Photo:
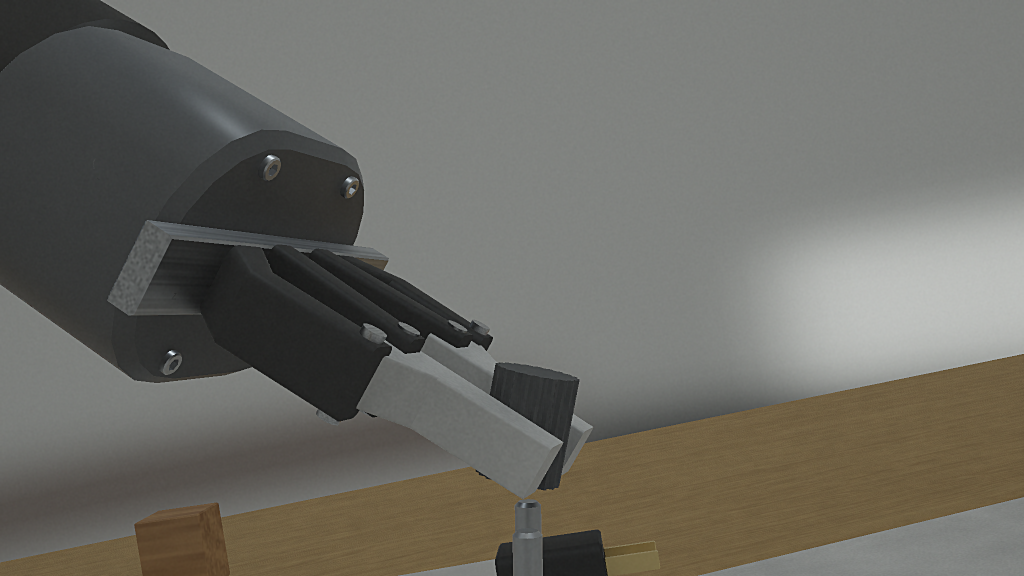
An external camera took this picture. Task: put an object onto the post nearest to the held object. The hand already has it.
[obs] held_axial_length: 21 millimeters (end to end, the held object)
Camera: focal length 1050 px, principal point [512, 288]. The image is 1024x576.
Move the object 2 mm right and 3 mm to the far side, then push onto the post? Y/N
No. Tilt the object's tail end 12° left, pivoting on its leading end. Then make that move, and slide it straight on.
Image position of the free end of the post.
[527, 501]
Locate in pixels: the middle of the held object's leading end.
[517, 477]
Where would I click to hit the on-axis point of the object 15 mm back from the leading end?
[531, 400]
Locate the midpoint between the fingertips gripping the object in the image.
[560, 460]
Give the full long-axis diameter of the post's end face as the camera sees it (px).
19 px
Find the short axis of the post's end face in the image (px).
4 px
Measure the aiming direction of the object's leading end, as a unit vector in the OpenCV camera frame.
[-0.18, 0.98, 0.04]
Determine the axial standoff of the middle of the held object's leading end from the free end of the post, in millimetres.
5 mm
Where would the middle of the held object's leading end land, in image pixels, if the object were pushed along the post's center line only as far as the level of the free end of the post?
[517, 504]
